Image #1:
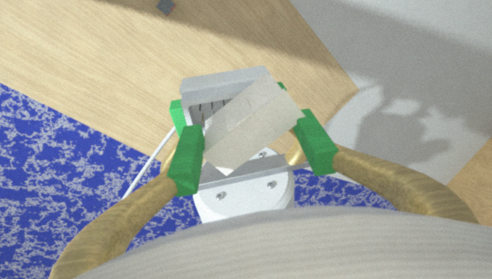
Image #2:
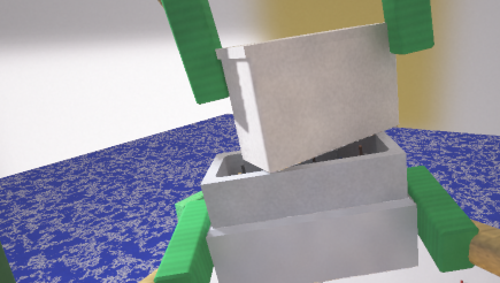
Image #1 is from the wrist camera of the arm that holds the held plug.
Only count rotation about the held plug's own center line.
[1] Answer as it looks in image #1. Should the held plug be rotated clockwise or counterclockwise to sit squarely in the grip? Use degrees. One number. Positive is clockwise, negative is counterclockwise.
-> +31

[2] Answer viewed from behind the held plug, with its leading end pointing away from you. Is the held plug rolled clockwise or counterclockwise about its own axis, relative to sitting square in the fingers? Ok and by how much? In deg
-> Counterclockwise, 31°
